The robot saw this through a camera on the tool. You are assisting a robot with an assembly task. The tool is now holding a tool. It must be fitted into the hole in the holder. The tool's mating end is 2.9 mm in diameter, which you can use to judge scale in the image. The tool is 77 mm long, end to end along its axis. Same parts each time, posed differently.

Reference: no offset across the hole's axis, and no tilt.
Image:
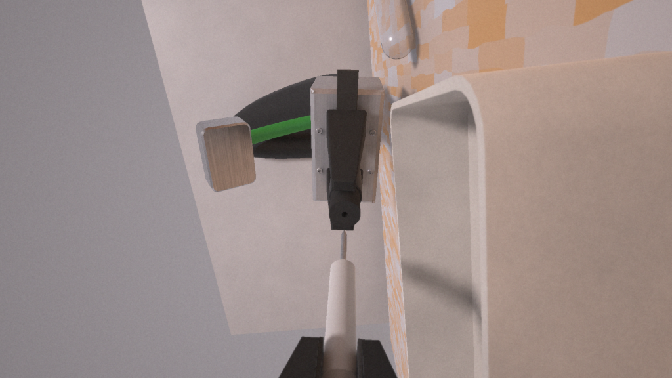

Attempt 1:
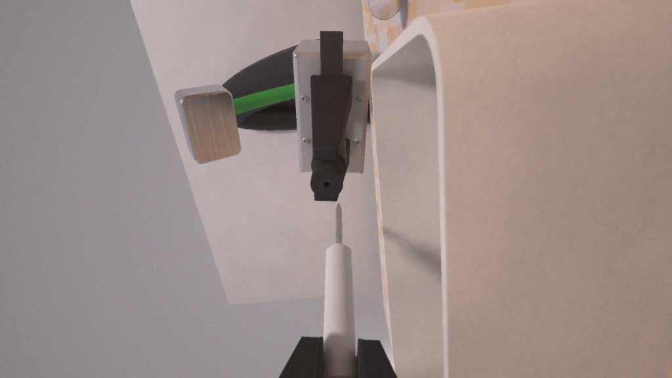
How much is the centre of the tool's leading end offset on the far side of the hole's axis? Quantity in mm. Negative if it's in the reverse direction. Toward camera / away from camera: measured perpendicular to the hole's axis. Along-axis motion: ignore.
-1.9
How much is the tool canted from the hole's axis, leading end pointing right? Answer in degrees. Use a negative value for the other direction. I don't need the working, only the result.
-2
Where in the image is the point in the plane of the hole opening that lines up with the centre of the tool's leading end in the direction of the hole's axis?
(339, 182)
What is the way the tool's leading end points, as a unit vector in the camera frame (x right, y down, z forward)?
[0.00, -0.68, 0.73]

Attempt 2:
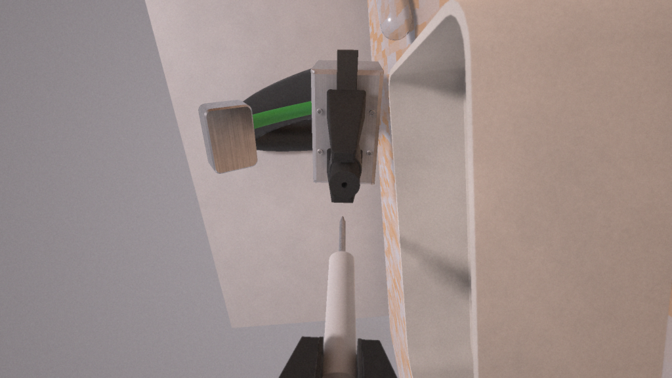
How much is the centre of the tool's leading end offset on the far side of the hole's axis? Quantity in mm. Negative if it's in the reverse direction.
3.2
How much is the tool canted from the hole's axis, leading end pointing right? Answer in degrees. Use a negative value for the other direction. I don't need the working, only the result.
-1
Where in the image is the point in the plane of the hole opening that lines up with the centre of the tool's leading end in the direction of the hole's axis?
(343, 190)
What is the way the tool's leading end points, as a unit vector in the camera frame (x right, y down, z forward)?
[0.03, -0.58, 0.81]

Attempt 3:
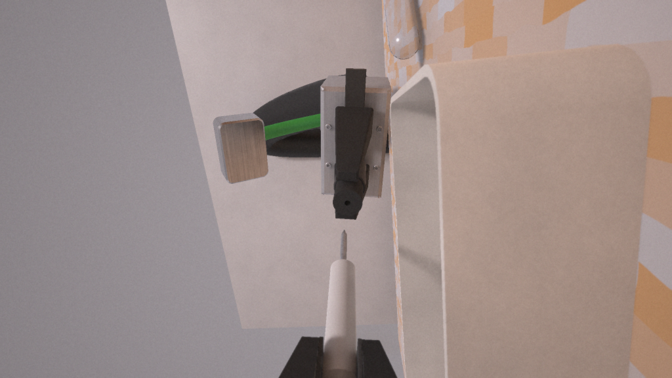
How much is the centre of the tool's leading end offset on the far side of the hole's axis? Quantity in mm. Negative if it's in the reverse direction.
-0.3
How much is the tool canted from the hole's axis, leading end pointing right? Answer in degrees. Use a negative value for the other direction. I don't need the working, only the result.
-3
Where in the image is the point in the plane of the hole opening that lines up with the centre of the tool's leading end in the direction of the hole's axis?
(347, 202)
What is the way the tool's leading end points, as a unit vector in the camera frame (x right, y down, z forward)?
[0.04, -0.47, 0.88]

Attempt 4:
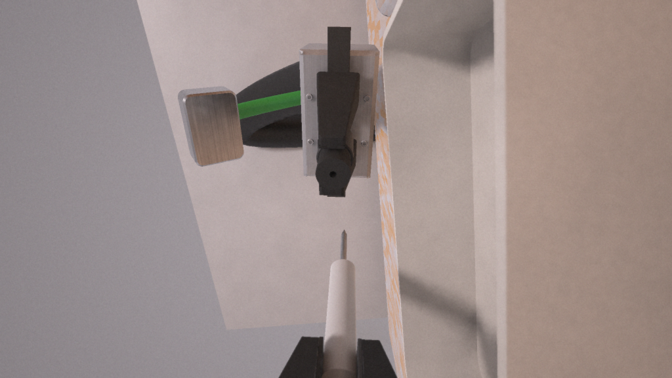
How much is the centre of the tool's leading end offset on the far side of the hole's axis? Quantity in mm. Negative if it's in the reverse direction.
26.5
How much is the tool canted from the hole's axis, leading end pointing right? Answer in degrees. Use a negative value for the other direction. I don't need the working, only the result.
0
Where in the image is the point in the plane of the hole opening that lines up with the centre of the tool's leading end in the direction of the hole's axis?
(344, 220)
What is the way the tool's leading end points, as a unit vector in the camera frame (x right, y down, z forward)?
[0.04, -0.47, 0.88]

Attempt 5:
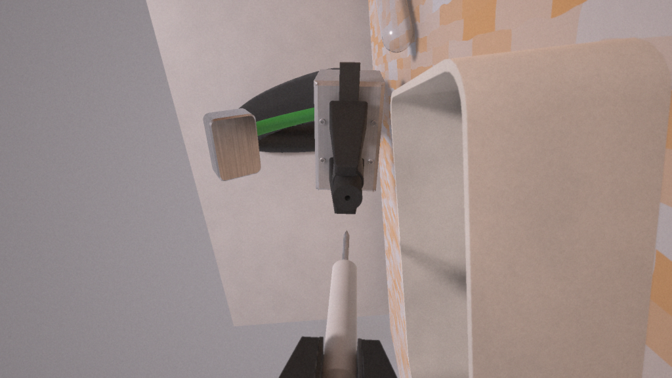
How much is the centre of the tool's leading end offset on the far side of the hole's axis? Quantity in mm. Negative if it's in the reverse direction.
2.3
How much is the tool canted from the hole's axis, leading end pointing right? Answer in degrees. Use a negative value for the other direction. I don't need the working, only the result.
1
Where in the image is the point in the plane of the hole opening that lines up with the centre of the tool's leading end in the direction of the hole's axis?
(347, 201)
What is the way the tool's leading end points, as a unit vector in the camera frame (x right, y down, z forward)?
[0.06, -0.47, 0.88]

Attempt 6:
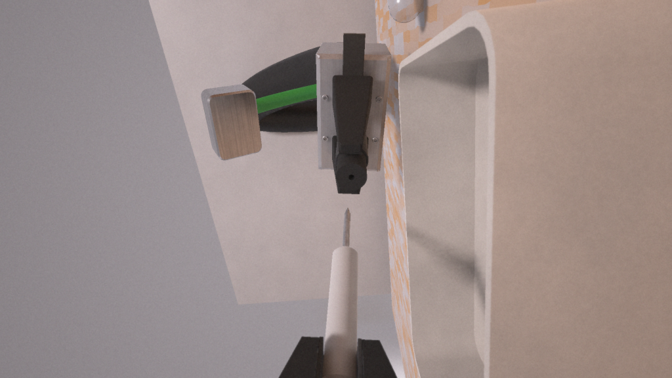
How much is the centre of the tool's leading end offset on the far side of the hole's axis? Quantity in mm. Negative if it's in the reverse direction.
0.3
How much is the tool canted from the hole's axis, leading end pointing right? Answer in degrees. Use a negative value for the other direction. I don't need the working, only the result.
1
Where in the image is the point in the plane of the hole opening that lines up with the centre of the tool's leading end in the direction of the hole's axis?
(348, 177)
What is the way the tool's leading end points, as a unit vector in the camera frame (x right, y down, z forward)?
[0.06, -0.65, 0.76]

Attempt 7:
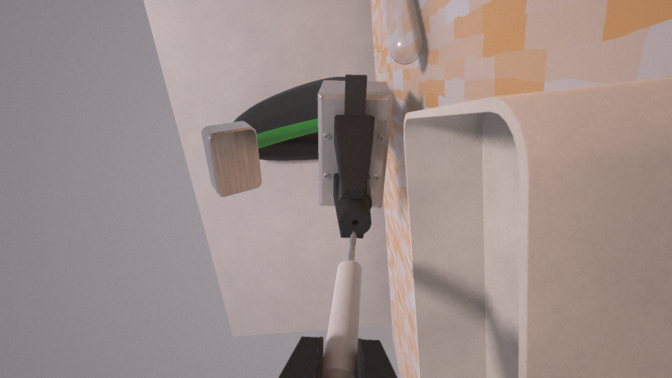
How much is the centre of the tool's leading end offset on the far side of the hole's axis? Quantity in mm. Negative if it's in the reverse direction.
-2.6
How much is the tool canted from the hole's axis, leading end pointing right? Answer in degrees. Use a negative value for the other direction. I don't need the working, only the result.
4
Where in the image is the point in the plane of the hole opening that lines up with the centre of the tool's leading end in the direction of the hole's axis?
(353, 218)
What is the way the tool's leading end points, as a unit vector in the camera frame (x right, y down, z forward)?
[0.11, -0.46, 0.88]
